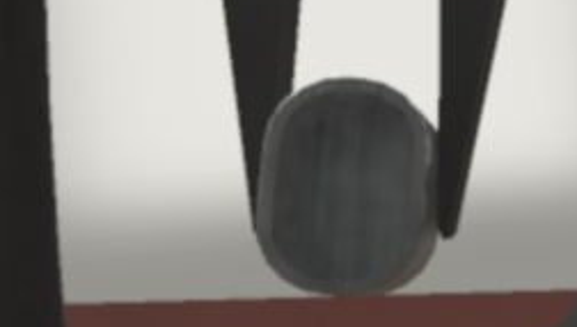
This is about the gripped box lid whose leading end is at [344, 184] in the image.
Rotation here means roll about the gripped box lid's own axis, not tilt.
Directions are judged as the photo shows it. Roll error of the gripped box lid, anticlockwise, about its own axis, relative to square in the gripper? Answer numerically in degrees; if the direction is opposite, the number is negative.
-6
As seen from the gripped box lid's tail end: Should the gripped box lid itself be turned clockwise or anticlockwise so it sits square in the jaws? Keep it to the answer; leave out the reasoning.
Clockwise
